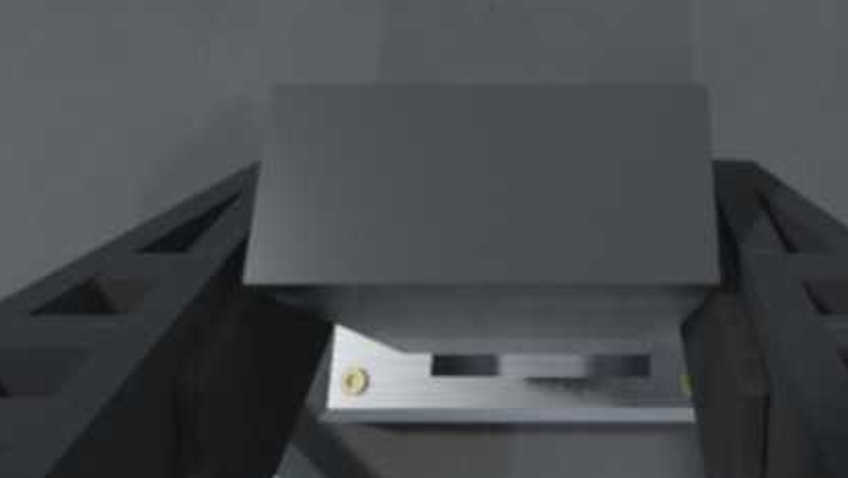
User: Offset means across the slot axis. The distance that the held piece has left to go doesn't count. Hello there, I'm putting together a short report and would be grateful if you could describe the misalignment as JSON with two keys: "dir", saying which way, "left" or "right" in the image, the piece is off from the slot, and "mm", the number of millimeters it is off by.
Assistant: {"dir": "left", "mm": 1.2}
